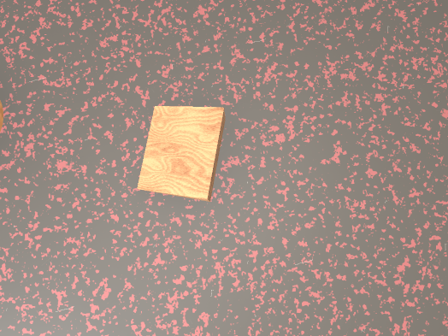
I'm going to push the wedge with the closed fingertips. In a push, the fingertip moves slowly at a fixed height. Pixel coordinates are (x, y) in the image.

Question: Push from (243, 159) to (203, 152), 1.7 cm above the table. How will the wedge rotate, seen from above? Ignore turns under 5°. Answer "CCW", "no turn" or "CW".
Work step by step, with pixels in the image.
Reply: In the image, it goes mostly left.
The center of mass is at (190, 152). Projected to the push's height, it's at (187, 149).
The push's line passes through the center of mass.
Pushing left, through the center of mass, slides it with almost no turn.
Answer: no turn
